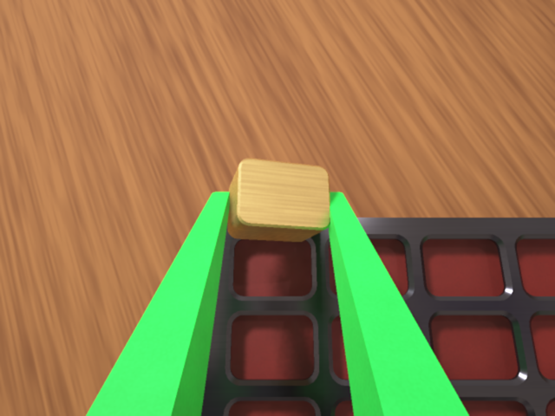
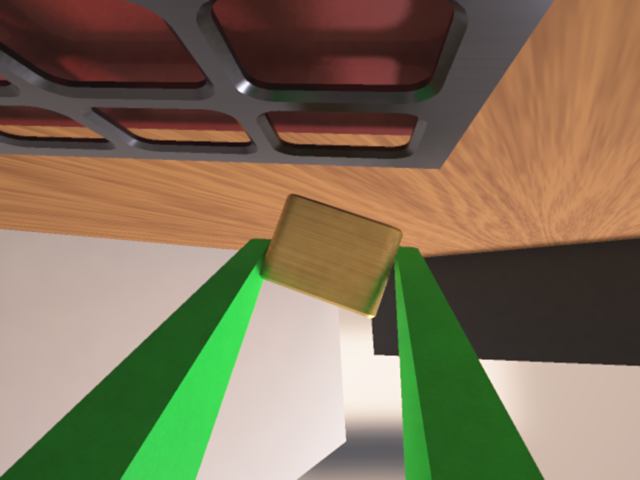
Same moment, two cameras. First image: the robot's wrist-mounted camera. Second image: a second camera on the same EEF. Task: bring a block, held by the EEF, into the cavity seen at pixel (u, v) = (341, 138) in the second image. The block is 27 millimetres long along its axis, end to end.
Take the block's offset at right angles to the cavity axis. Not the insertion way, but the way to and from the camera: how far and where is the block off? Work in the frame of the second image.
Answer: 22.3 mm too far from the camera
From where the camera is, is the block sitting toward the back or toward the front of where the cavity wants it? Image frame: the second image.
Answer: back
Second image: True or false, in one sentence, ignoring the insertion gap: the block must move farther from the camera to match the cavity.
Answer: False, it must not move farther from the camera.
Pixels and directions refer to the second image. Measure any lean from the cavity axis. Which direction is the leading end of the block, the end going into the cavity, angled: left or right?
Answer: right
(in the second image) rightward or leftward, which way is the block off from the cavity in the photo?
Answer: rightward
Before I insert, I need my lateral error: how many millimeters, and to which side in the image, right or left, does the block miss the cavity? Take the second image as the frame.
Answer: 2.9 mm, right
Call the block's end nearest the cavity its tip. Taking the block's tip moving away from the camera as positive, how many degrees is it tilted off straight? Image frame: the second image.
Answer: -2°
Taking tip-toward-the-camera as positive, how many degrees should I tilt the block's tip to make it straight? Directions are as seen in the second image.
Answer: -2 degrees
